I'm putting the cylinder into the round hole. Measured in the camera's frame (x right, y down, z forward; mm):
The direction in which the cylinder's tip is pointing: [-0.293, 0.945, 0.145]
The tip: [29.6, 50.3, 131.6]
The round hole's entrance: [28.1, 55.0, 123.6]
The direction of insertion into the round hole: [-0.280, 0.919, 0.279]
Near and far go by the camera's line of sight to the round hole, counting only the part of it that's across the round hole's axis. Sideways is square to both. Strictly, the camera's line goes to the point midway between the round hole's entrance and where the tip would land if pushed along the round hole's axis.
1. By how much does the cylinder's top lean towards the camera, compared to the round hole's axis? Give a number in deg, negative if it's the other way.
-7.4

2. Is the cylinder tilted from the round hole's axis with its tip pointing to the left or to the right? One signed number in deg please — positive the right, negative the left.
+2.6

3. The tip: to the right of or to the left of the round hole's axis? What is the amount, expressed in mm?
Left, 3 mm

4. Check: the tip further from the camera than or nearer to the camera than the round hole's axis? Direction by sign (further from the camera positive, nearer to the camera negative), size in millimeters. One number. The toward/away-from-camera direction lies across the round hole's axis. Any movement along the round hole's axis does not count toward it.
+8
